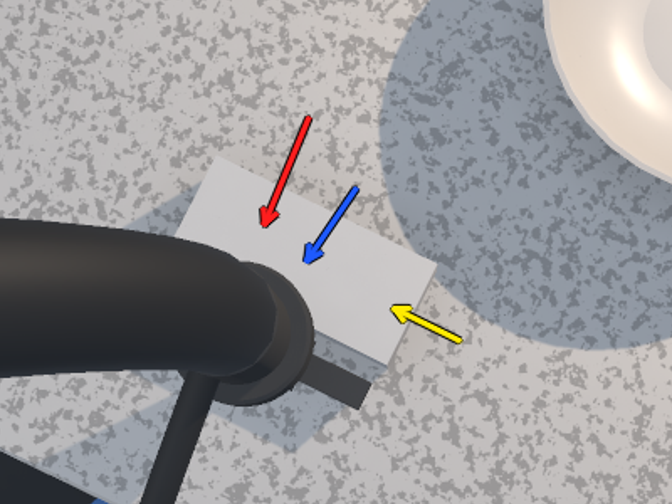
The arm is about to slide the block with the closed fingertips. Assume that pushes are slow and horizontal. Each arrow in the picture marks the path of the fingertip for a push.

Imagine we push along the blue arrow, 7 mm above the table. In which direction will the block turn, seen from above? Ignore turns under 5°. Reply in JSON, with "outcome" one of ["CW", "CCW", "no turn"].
{"outcome": "no turn"}
